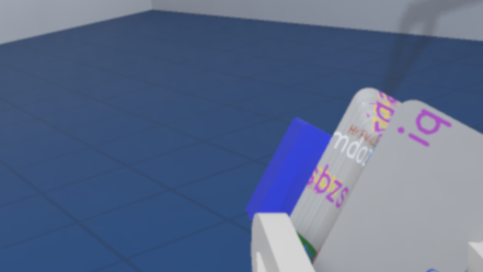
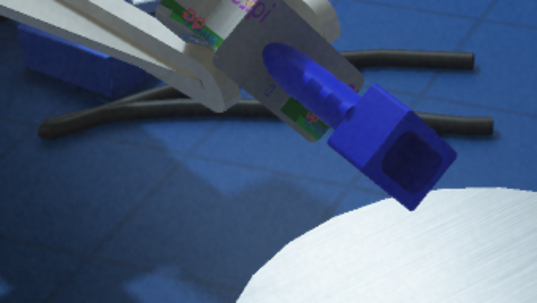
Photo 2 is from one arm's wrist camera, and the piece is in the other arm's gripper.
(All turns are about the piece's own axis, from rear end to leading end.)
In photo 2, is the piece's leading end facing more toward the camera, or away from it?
Toward
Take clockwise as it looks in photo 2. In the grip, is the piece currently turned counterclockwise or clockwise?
Counterclockwise
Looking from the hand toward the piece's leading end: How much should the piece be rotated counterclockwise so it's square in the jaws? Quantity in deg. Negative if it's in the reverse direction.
28
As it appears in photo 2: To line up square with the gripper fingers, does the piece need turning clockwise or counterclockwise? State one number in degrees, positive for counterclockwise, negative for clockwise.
-28
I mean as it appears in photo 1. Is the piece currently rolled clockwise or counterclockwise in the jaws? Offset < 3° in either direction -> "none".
Clockwise
